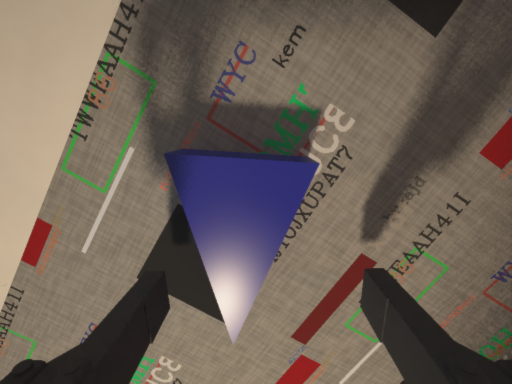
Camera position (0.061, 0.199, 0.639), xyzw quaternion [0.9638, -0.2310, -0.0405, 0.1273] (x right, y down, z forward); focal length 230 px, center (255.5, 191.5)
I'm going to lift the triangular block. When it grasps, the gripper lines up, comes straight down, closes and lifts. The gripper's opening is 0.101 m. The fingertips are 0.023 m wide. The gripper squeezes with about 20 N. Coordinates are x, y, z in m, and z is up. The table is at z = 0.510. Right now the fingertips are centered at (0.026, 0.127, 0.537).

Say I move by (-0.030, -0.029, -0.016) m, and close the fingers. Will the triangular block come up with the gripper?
Yes

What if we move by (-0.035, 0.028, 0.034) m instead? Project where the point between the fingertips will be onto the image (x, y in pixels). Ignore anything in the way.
(146, 328)

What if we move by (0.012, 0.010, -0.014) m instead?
(274, 249)

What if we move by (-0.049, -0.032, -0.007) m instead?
(214, 351)
